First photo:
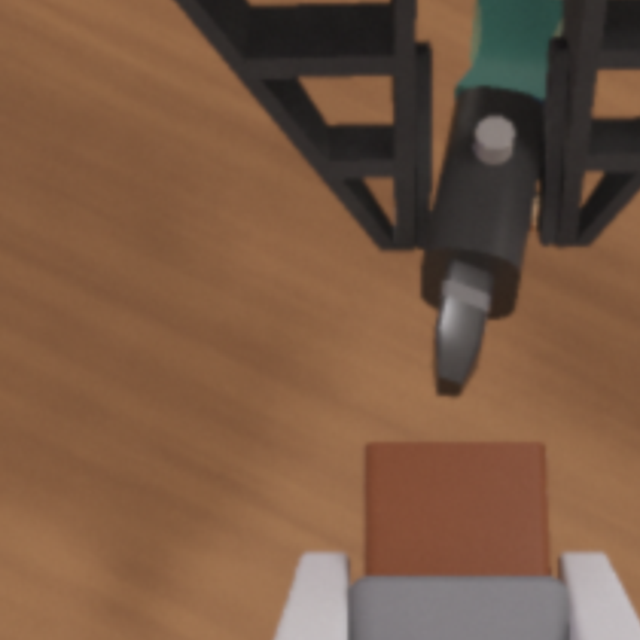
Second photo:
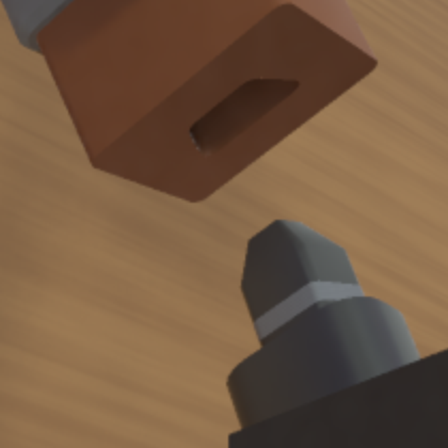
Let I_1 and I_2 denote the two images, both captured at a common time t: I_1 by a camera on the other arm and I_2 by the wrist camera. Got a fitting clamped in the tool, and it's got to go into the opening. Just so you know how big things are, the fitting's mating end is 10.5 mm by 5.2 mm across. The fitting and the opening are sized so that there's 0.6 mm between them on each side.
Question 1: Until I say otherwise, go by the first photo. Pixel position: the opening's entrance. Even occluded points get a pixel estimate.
(450, 483)

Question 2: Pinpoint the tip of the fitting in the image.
(449, 388)

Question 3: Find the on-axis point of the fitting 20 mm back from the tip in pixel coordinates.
(479, 230)

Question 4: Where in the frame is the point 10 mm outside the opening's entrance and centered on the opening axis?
(449, 395)

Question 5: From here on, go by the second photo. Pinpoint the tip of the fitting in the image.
(270, 234)

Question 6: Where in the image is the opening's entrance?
(237, 113)

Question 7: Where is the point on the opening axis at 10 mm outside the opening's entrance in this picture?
(281, 204)

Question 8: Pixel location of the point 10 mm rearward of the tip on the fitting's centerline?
(304, 326)

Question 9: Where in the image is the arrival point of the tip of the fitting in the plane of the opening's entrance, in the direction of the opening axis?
(219, 126)

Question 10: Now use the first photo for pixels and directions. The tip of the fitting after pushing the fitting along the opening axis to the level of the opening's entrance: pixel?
(450, 490)

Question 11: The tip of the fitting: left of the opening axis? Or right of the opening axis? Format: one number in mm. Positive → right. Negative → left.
0.0

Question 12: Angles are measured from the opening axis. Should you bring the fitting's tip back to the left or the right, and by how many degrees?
The right, 11°

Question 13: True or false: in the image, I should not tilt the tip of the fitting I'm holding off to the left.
True

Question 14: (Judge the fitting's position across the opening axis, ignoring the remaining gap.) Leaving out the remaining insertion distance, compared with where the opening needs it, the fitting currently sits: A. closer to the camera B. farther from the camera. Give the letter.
B

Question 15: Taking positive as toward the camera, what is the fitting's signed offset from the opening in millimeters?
-2.1 mm

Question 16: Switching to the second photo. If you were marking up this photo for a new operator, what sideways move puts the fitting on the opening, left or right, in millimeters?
Right, 2.0 mm

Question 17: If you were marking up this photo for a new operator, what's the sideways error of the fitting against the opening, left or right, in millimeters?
Left, 2.0 mm
